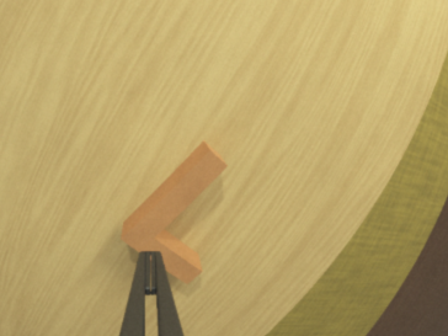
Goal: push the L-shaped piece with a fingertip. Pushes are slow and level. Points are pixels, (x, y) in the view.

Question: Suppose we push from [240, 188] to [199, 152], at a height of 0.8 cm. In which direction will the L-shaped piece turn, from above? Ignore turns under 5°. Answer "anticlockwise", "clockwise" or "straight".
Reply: anticlockwise
